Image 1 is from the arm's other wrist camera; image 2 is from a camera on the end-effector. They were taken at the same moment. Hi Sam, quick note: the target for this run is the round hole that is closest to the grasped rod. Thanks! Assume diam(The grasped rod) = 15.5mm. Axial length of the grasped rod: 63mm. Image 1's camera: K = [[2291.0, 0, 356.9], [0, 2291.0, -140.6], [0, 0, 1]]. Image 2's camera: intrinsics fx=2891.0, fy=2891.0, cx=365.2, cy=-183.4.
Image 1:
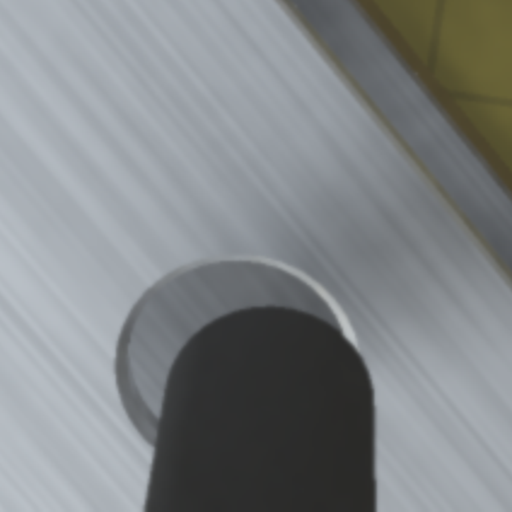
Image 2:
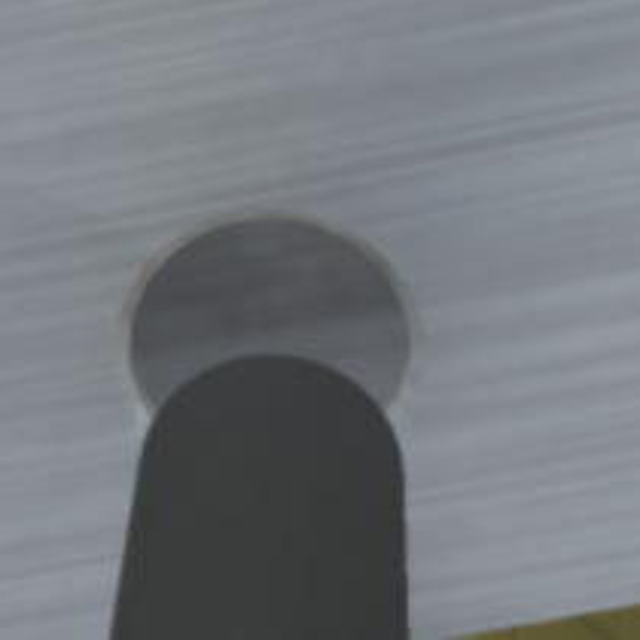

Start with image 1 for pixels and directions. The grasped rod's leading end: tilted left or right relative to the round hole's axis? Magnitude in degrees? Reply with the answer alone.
0°

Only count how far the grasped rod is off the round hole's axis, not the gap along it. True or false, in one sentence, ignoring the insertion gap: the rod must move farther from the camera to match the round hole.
True, it must move farther from the camera.

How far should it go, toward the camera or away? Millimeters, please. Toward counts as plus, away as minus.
-2 mm

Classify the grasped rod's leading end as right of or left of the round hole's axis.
right

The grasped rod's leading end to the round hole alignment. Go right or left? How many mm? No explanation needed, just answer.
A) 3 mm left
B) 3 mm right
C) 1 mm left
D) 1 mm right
A
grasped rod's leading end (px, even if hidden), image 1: (270, 390)
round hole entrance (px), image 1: (237, 368)
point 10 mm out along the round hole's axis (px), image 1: (230, 430)
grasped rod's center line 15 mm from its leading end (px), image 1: (262, 493)
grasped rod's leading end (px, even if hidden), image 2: (272, 462)
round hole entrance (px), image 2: (269, 356)
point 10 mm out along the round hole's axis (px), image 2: (263, 429)
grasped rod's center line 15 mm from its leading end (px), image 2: (263, 589)
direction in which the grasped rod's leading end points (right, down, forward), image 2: [0.00, -0.24, 0.97]
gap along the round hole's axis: 7 mm
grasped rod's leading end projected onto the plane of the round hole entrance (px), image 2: (276, 407)
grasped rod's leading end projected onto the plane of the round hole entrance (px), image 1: (273, 346)

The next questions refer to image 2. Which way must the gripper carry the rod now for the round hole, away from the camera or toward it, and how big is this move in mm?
Toward the camera, 3 mm.

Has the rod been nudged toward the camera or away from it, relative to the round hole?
Away from it

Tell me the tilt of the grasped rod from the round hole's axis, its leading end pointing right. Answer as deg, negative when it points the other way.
0
